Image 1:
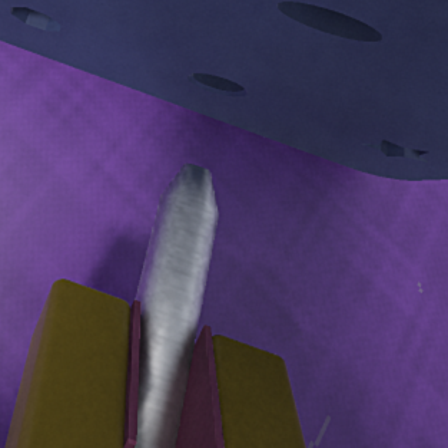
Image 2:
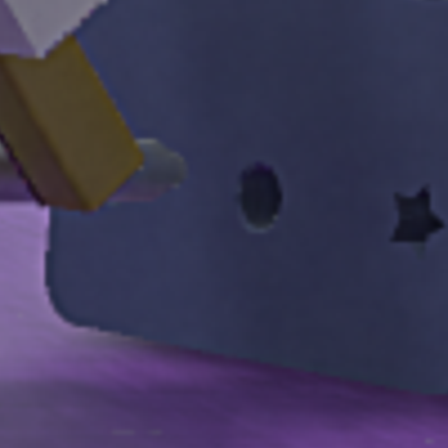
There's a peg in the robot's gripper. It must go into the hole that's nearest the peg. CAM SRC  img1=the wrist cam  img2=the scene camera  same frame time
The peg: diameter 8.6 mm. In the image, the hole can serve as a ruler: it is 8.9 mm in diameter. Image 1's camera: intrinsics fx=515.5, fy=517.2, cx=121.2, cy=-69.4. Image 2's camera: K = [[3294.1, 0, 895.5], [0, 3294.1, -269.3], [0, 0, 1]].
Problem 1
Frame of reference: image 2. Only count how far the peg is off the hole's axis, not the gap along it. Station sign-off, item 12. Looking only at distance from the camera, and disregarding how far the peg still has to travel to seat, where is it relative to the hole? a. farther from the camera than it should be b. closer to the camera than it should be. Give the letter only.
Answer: a
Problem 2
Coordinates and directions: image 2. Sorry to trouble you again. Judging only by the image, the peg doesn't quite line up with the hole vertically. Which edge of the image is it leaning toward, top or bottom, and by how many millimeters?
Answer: Top, 4 mm
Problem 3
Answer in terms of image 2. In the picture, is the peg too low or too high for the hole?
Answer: It's too high in the picture.
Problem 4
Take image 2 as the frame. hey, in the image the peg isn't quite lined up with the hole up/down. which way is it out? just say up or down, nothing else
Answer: up
